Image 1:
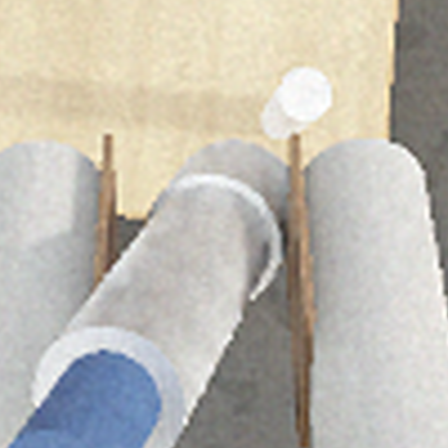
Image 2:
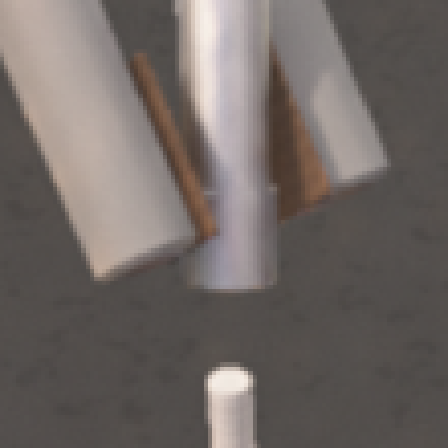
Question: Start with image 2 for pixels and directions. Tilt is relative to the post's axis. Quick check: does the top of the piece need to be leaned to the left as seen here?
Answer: Yes.

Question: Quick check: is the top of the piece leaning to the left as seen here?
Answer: No.

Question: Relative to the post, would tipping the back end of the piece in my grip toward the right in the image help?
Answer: No

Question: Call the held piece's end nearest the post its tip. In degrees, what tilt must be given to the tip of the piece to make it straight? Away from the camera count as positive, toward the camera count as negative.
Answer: +22°

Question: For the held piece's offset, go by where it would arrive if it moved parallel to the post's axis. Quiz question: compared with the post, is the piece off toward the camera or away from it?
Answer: Away from it

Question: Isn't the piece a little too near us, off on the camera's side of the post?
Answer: No

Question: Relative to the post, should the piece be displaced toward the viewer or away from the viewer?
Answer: Toward the viewer
